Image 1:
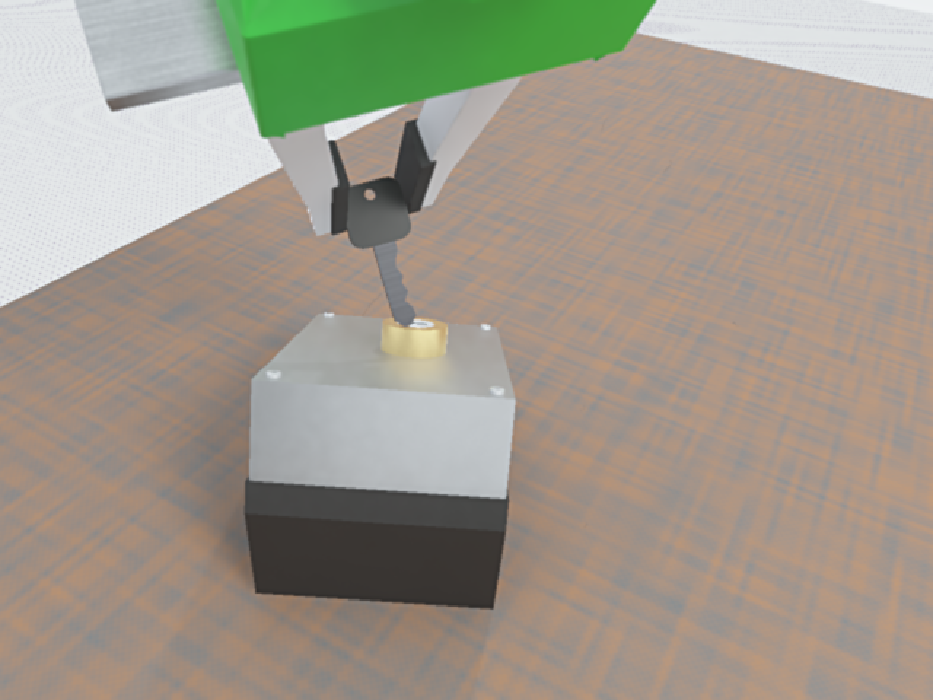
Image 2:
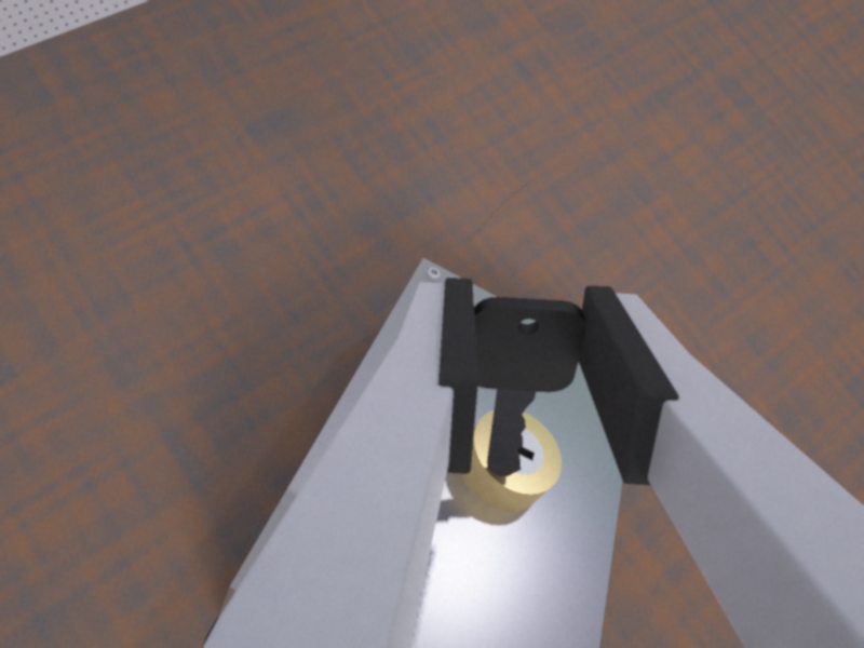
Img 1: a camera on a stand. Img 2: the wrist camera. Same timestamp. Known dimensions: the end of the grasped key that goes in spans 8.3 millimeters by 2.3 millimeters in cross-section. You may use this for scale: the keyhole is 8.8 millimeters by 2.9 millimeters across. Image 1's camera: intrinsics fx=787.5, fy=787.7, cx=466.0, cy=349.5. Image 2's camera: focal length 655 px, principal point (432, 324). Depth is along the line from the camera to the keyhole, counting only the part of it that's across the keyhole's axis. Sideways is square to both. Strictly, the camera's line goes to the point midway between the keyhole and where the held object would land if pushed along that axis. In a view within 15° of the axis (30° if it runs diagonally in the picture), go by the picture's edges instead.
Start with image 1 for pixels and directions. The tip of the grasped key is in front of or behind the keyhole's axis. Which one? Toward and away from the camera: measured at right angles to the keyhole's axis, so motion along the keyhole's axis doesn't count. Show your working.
Image 1: tip at (407, 325), keyhole at (415, 323)
Image 2: tip at (502, 472), keyhole at (518, 449)
Let g be the gap along the axis, d the offset away from image 1's camera, and s the offset to the right in image 1
s ≈ -2.8 mm
In image 1 it looks -1.0 mm out along the axis: 0.98 g + 0.18 d = -1.0
In image 2 it looks -6.8 mm out along the axis: 0.65 g + 0.7 d + 0.28 s = -6.8
Solving: g = 0.7 mm, d = -9.2 mm
Final answer: In front
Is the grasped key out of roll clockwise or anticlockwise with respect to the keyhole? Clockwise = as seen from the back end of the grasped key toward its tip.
Anticlockwise
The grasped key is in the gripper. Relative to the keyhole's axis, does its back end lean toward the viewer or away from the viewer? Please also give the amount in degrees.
Away, 2°
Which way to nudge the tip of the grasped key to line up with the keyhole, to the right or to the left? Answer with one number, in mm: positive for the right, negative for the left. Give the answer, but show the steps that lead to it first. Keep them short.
Tip at (407, 325), keyhole at (415, 323)
Gap along the axis ≈ 0.7 mm
Pushed straight in, it lands at (407, 327)
Its miss has a component of 7.5 px to the left
Scale that way ≈ 2.69 px/mm
Offset = 7.5 / 2.69 = 2.8 mm
Final answer: 2.8
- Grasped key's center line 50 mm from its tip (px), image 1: (368, 191)
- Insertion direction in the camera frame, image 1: [-0.08, 0.97, 0.21]
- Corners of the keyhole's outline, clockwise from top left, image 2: (504, 437), (534, 452), (532, 461), (501, 445)
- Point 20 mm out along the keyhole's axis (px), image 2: (555, 407)
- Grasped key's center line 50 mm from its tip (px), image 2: (528, 317)
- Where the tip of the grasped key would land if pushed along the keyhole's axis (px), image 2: (501, 473)
